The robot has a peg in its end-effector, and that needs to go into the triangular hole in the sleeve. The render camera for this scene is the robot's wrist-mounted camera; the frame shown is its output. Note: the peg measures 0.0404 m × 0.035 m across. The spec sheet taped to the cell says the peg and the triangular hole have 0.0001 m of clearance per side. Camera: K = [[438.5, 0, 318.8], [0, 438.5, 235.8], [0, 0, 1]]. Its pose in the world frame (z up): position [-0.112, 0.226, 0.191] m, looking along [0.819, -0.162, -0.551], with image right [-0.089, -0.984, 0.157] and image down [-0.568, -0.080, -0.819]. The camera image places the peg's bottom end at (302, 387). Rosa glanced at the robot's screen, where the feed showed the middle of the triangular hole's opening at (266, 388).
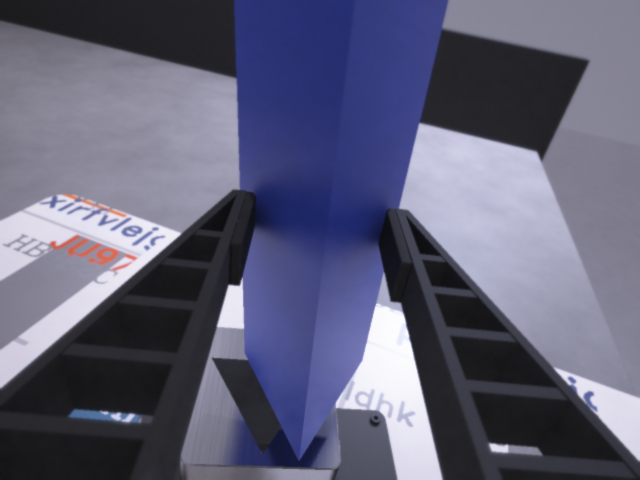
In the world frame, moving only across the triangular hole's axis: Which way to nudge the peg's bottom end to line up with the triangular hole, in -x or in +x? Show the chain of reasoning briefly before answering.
Move right ≈ -11.8 mm, along [-0.17, -0.99, 0.00]
Move away from the camera ≈ 6.0 mm, along [0.99, -0.17, 0.00]
x: -11.8 × -0.17 + 6.0 × 0.99 = 7.9 mm
Answer: +x
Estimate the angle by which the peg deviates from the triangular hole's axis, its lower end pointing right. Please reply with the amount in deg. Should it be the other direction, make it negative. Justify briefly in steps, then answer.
Lower end at (302, 387)
50 mm back along its center line: (315, 271)
If it were straight, that would be at (328, 264)
The difference has a component of 12.9 px left
At about 3.94 px/mm, that's 12.9 / 3.94 = 3.3 mm
Its top leans asin(3.3 / 50) = 4° that way, so its lower end points right
Answer: 4
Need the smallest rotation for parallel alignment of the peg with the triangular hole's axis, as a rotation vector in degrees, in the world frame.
[4, 4, 0]
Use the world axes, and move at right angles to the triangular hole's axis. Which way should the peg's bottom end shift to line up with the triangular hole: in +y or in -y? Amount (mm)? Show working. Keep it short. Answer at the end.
Move right ≈ -11.8 mm, along [-0.17, -0.99, 0.00]
Move away from the camera ≈ 6.0 mm, along [0.99, -0.17, 0.00]
y: -11.8 × -0.99 + 6.0 × -0.17 = 10.7 mm
Answer: +y, 10.7 mm
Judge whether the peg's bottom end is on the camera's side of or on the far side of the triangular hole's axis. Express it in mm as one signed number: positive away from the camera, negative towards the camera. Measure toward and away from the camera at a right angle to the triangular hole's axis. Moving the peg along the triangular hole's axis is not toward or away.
-6.0
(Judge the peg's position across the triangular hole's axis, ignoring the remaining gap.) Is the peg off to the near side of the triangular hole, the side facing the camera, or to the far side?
near
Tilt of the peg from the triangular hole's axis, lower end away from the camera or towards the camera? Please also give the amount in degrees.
Away, 4°
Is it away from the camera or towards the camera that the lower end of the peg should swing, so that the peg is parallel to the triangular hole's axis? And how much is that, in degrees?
Towards, 4°
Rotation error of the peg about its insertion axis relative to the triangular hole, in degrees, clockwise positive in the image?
+3
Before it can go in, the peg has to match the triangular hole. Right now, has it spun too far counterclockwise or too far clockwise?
clockwise
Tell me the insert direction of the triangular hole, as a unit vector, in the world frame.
[0.00, 0.00, -1.00]
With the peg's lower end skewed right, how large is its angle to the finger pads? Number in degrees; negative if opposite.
3
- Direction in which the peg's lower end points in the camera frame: [-0.09, 0.79, 0.61]
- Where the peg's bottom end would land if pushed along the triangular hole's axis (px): (297, 409)
